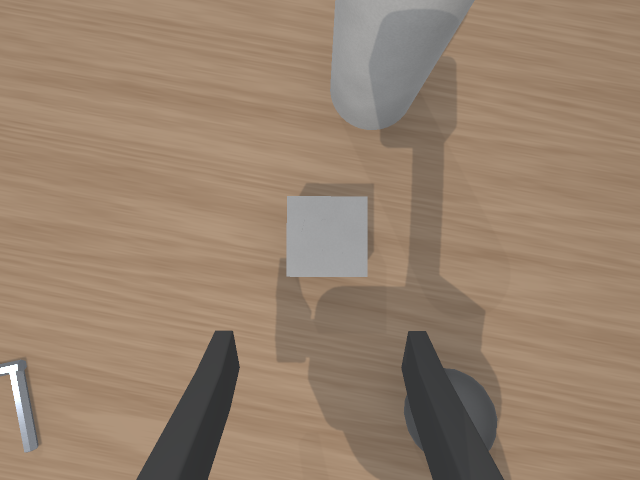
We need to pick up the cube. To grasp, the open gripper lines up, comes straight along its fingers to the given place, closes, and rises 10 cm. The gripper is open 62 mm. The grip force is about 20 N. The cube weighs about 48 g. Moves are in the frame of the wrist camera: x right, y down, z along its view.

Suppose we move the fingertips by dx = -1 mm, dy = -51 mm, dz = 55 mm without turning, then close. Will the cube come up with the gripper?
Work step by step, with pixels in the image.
Open fingertips: (258, 220) and (377, 220)
Their height above the table: 18 mm
Way in: clear.
The fingers overlap it by 31 mm from their tips.
Width at the pads: 37 mm
Once gripped, the pads press on it head-on.
Weight: about 48 g
Center of mass: (326, 238)
The pads can hold that.
Answer: Yes

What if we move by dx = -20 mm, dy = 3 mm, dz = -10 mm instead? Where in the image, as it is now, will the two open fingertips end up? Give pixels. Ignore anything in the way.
(171, 367) and (353, 367)

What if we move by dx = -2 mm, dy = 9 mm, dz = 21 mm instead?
(244, 355) and (389, 355)
